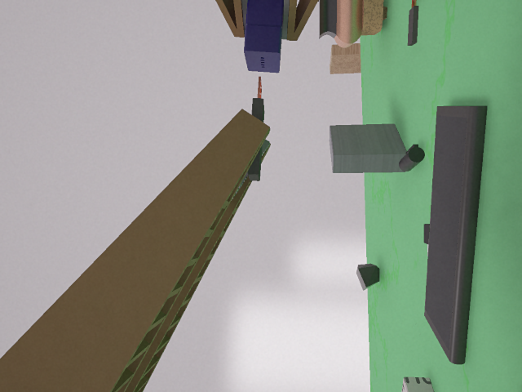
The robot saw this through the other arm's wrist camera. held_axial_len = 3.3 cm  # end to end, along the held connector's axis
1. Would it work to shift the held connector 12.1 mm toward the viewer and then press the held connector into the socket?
Not yet. That move goes the wrong way. Swing the held connector's tail end 6° away from the viewer, pivoting on its tip. Move the held connector 12.1 mm away from the viewer. Then push it straight in.
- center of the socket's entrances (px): (262, 62)
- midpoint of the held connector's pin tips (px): (260, 82)
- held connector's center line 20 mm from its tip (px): (256, 140)
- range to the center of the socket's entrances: 15.7 cm
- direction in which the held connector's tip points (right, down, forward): [0.06, -0.99, 0.10]
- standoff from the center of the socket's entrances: 10.7 mm
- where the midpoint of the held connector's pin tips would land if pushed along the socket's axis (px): (262, 51)
